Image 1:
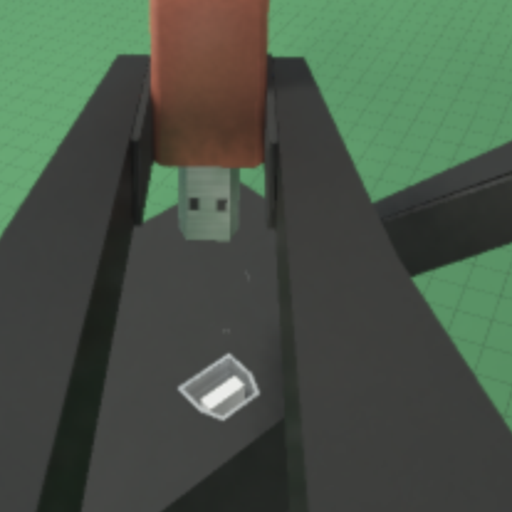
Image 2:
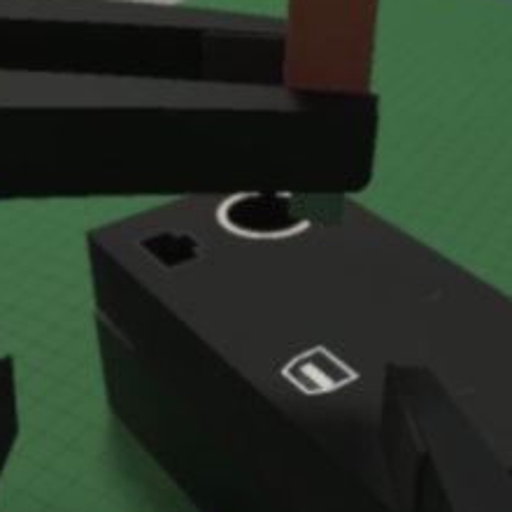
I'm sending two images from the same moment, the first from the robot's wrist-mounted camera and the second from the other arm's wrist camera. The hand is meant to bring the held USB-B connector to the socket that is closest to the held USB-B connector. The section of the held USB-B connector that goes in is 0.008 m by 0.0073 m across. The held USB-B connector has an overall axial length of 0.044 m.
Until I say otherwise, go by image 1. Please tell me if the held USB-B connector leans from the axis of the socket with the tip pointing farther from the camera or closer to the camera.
closer
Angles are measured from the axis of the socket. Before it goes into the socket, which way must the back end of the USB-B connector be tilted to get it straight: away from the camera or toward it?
The back end must be tilted 3° toward the camera.
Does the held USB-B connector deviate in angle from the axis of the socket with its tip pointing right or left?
left
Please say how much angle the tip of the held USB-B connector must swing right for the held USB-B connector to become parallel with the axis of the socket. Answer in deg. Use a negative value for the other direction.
6
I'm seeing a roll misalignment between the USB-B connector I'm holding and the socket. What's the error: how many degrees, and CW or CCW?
39° CW
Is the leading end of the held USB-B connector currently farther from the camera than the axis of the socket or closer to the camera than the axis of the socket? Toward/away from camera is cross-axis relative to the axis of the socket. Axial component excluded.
closer
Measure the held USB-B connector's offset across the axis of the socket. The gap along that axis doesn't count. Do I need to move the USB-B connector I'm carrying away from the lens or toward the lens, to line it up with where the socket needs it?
I need to move it away from the lens.
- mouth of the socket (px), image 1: (222, 388)
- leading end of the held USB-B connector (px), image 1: (208, 225)
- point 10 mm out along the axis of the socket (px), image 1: (216, 337)
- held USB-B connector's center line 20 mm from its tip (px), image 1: (209, 91)
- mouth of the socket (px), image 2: (317, 372)
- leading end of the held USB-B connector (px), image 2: (314, 207)
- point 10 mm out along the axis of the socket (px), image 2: (318, 322)
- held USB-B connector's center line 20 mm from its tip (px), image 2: (325, 82)
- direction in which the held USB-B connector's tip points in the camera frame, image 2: [-0.02, 0.76, 0.65]
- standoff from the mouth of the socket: 30.7 mm
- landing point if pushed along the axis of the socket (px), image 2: (312, 375)
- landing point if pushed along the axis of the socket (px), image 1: (227, 392)
